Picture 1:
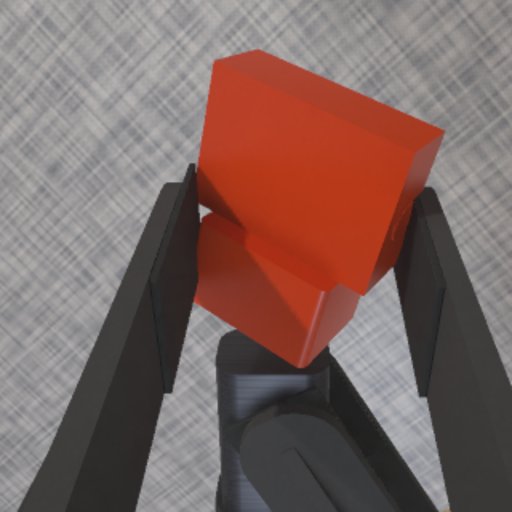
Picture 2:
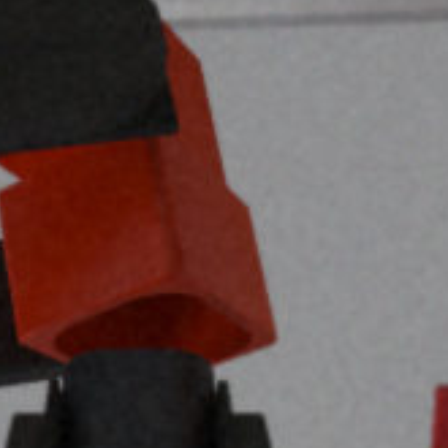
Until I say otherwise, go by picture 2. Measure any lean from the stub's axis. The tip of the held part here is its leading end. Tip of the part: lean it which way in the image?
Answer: Left
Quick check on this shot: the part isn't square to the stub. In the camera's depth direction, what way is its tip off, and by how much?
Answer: Away from the camera, 13°
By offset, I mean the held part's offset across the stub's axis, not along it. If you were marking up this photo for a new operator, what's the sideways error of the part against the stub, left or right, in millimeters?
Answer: Right, 2.1 mm
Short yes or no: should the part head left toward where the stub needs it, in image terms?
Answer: Yes
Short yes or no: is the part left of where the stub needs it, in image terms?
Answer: No
